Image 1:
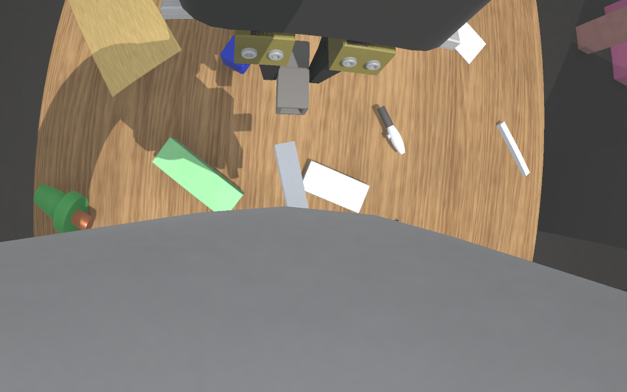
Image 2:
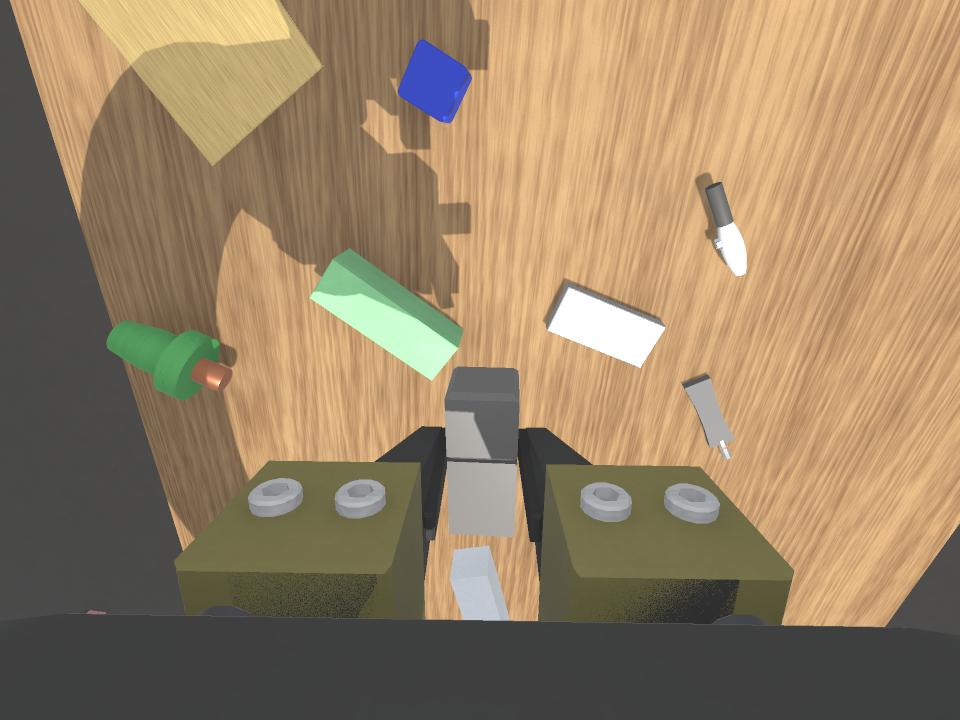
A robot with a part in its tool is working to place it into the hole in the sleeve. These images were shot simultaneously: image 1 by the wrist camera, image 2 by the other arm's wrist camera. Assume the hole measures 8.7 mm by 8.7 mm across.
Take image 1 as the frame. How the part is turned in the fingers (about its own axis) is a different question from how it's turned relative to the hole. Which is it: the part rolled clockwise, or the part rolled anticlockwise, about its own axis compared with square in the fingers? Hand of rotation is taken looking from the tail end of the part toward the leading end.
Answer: clockwise

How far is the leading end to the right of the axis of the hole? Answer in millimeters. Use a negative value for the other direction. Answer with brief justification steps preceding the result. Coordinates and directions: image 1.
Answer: Leading end at (283, 144), hole at (291, 111)
Gap along the axis ≈ 14.0 mm
Pushed straight in, it lands at (284, 111)
Its miss has a component of 7.0 px to the left
Scale that way ≈ 2.4 px/mm
Offset = 7.0 / 2.4 = 2.9 mm
Final answer: -2.9

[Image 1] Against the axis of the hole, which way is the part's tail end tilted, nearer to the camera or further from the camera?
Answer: further

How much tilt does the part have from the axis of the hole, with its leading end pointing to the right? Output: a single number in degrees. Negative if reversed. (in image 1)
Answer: -12

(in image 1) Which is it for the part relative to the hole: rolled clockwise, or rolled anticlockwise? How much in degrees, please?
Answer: 0°

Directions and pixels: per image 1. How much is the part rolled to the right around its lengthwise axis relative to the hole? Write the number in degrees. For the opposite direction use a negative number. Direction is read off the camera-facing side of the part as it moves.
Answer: 0
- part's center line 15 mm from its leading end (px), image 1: (291, 179)
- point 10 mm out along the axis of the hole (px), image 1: (291, 134)
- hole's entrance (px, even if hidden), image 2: (483, 512)
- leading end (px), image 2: (470, 562)
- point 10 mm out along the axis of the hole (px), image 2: (483, 549)
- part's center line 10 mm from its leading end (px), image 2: (480, 594)
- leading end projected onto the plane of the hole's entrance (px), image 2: (469, 511)

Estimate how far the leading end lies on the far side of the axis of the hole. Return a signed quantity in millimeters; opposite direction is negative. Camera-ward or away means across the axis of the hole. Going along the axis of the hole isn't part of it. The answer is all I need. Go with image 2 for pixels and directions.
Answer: 0.5
